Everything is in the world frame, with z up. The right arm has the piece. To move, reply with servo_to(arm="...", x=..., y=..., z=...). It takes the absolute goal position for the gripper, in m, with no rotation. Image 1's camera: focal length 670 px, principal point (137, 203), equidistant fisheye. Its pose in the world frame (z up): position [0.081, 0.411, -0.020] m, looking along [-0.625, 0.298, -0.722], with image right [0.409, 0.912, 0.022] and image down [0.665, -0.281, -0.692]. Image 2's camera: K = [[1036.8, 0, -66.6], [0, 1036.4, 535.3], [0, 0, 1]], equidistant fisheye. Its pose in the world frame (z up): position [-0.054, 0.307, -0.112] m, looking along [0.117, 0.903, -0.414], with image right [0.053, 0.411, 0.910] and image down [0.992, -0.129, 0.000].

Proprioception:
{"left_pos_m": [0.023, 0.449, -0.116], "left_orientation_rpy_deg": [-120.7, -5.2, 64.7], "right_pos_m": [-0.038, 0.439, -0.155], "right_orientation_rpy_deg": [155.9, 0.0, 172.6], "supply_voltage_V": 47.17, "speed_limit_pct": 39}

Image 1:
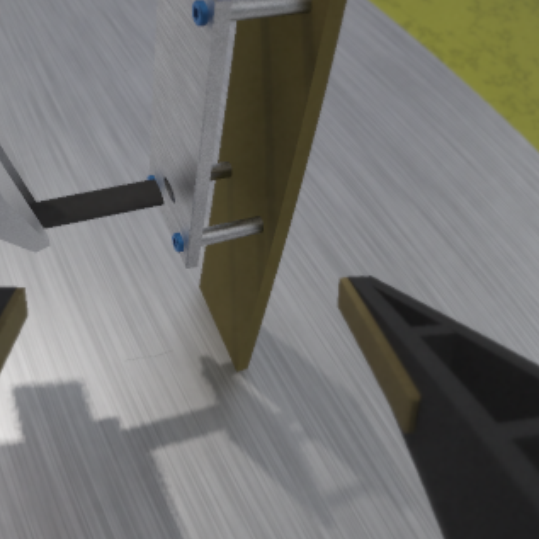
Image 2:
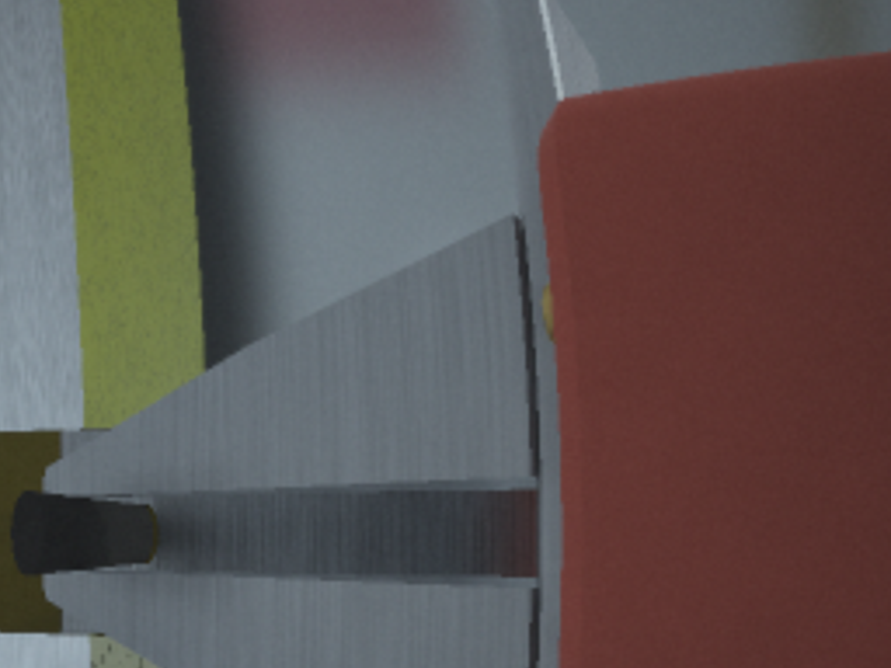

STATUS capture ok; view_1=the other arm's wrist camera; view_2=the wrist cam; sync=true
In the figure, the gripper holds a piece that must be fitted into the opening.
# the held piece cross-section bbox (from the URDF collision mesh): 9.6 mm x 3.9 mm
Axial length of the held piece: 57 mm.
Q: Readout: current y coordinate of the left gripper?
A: 0.449
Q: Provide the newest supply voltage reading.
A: 47.17 V
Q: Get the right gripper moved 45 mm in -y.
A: servo_to(arm="right", x=-0.038, y=0.394, z=-0.155)
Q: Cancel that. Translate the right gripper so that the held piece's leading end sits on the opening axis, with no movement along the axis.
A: servo_to(arm="right", x=-0.038, y=0.439, z=-0.155)
